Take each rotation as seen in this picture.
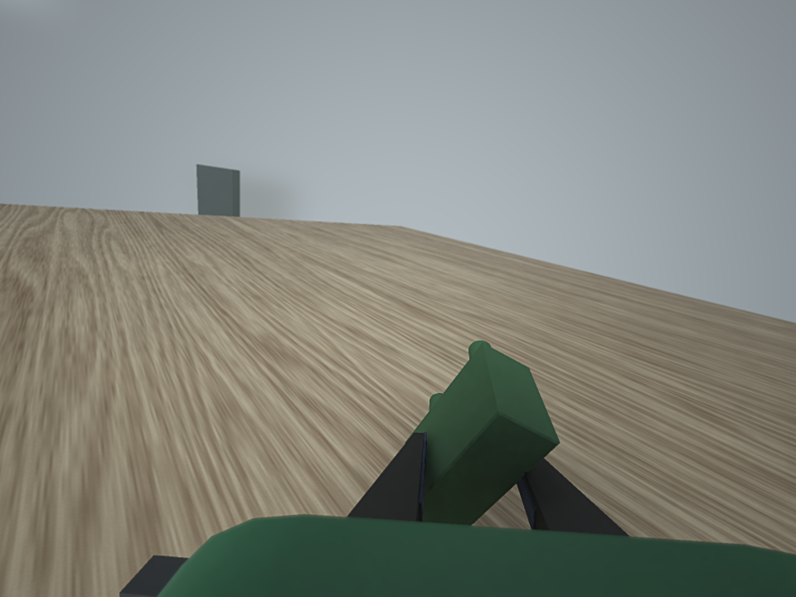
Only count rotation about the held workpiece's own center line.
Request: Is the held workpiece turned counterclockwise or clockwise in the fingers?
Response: Clockwise
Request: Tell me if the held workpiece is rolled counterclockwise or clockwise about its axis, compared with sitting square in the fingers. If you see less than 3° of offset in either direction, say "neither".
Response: Clockwise
